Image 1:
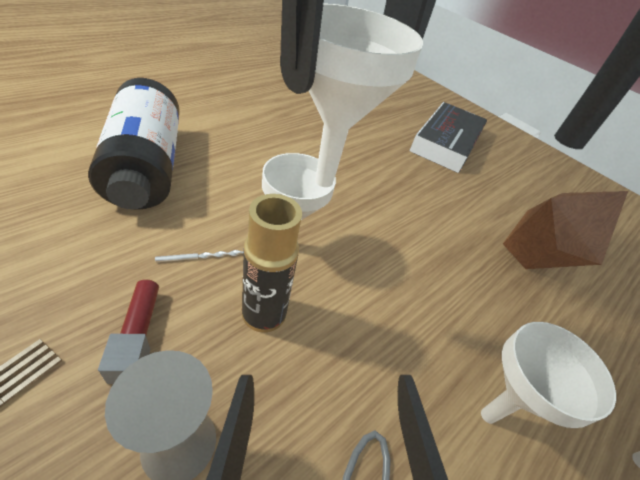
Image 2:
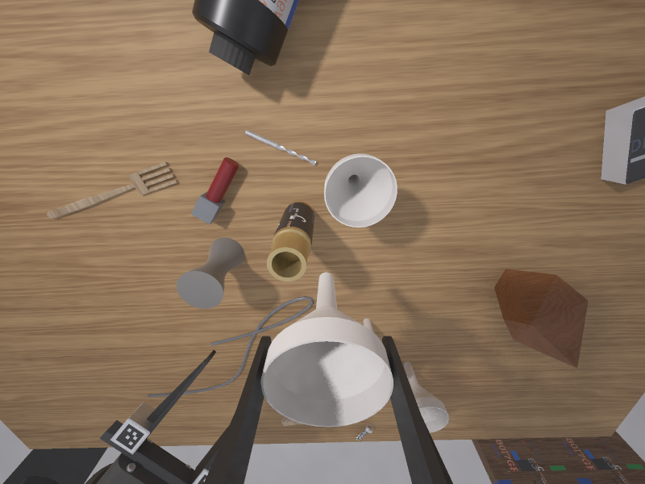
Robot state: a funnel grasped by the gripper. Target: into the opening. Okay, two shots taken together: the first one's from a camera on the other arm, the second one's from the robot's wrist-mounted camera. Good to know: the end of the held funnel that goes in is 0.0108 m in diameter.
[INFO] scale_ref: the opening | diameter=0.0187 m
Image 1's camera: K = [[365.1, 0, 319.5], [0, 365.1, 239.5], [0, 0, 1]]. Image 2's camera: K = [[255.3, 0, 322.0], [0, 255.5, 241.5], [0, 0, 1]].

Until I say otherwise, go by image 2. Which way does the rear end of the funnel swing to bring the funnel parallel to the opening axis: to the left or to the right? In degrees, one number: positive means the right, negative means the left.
0
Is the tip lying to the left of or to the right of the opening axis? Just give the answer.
Right
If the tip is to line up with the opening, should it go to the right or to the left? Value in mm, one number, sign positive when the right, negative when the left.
-25
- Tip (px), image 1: (324, 181)
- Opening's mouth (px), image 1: (276, 210)
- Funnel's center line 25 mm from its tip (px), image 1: (334, 135)
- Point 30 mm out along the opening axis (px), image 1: (282, 157)
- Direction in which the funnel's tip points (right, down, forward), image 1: [-0.17, 0.67, 0.72]
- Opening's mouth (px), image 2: (286, 265)
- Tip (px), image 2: (326, 278)
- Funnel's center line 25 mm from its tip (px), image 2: (326, 306)
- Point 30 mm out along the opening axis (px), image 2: (278, 294)
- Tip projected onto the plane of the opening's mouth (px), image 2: (326, 269)
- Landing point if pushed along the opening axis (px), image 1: (320, 198)
